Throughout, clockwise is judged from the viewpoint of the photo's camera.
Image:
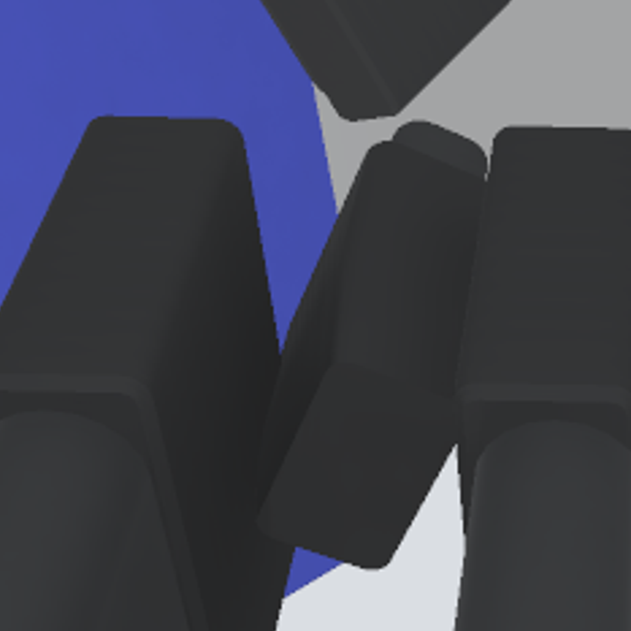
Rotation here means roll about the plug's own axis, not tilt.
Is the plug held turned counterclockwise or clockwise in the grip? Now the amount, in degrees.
clockwise, 26°

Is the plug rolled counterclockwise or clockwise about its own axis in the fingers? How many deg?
clockwise, 26°
